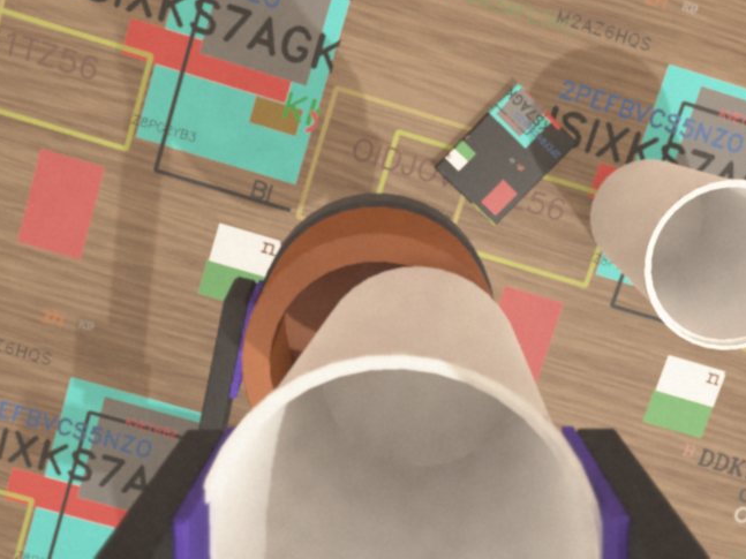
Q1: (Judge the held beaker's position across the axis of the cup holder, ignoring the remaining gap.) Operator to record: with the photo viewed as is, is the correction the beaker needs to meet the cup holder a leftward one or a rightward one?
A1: Leftward
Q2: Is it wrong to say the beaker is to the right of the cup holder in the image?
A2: No
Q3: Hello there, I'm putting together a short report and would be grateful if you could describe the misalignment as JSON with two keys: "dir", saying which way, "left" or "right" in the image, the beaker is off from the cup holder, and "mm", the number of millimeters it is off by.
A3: {"dir": "right", "mm": 10.3}
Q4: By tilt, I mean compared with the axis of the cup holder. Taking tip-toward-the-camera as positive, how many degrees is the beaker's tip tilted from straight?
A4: -5 degrees
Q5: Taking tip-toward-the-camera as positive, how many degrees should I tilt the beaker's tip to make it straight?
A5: 5 degrees
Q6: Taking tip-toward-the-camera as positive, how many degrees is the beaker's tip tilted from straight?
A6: -5 degrees
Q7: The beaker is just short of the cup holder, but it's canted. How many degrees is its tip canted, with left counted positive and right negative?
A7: -5°
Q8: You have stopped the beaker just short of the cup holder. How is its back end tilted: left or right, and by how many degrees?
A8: Left, 5°
